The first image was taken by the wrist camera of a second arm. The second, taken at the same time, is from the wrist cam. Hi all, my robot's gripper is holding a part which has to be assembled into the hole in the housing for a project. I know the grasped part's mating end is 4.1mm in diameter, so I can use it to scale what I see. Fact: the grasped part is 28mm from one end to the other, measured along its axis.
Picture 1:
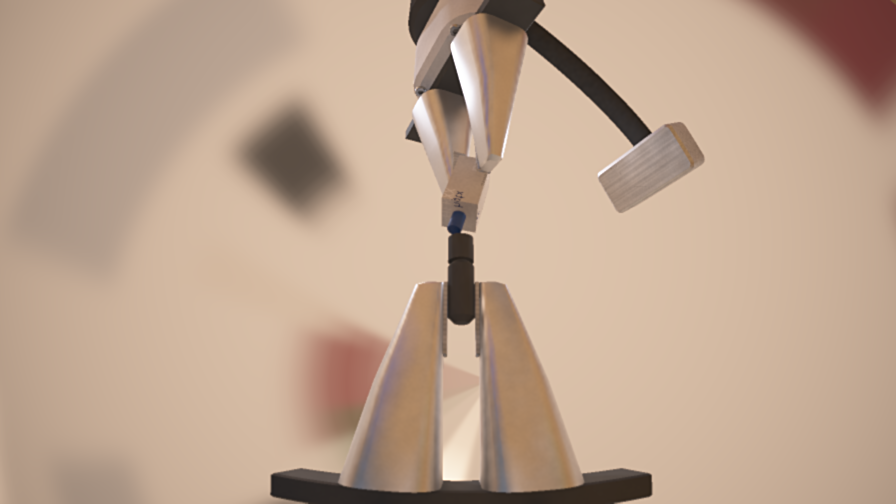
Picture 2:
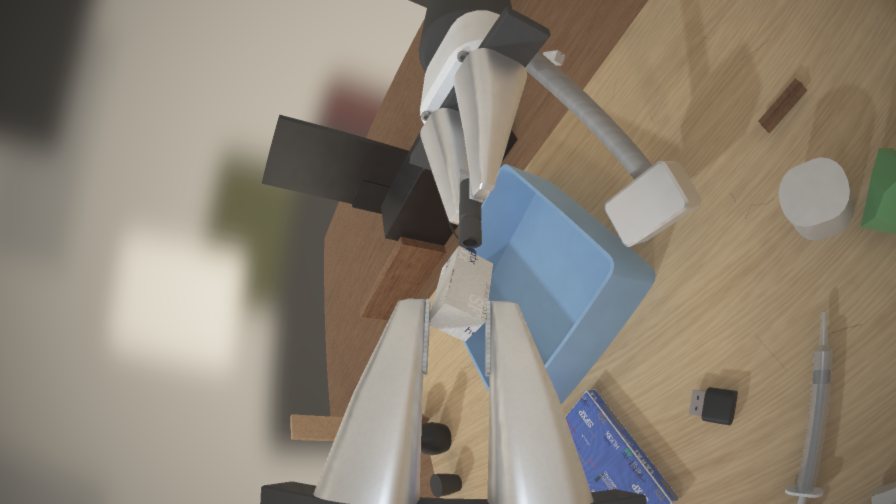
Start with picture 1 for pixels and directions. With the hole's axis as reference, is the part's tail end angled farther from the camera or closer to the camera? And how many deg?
16 deg farther

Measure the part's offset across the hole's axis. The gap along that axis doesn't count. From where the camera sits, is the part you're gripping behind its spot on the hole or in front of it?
In front

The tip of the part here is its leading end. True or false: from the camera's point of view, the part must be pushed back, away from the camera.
True
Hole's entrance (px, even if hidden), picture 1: (460, 238)
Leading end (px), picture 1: (454, 230)
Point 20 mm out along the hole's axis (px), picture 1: (460, 179)
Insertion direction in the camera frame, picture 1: [0.01, 0.89, -0.45]
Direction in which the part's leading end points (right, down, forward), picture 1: [-0.23, 0.71, -0.66]
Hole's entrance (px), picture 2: (470, 242)
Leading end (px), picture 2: (469, 252)
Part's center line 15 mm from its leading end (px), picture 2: (462, 287)
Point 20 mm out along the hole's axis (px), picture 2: (469, 304)
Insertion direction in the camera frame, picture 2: [0.02, -0.86, 0.52]
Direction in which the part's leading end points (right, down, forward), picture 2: [0.15, -0.62, 0.77]
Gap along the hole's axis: 2.2 mm
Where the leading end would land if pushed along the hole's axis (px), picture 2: (470, 246)
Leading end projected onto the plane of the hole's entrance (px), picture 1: (454, 237)
